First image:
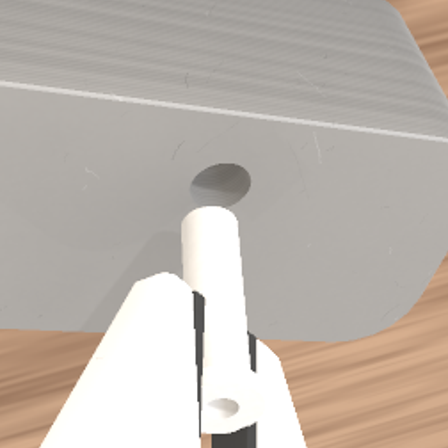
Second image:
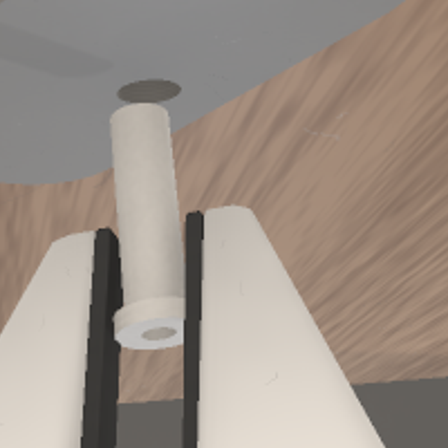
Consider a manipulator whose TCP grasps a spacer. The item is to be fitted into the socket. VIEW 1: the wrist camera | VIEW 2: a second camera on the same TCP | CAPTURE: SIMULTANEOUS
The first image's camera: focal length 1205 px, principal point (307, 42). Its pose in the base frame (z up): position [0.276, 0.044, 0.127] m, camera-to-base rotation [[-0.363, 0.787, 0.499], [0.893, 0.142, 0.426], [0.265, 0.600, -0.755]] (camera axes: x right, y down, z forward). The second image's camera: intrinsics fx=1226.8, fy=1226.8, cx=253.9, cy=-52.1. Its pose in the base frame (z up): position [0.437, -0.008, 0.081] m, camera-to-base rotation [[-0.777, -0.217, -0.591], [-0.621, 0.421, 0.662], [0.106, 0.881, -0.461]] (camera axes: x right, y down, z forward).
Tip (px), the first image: (209, 225)
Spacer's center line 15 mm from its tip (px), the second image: (151, 248)

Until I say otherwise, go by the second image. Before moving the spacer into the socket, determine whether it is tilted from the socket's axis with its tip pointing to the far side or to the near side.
Far side
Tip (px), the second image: (139, 117)
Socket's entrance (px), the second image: (149, 91)

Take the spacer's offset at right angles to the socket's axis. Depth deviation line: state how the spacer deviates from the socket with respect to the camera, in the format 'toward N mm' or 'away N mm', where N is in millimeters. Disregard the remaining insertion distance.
toward 2.6 mm

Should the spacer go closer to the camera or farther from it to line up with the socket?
Farther
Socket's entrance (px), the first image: (220, 186)
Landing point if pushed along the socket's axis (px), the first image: (202, 201)
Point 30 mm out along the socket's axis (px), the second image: (168, 371)
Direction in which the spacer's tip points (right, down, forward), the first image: [-0.11, -0.63, 0.77]
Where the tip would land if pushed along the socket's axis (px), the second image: (137, 84)
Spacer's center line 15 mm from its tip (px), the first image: (216, 334)
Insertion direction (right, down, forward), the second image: [-0.11, -0.88, 0.46]

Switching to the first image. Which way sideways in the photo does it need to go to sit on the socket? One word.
right

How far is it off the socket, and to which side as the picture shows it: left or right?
2.4 mm to the left
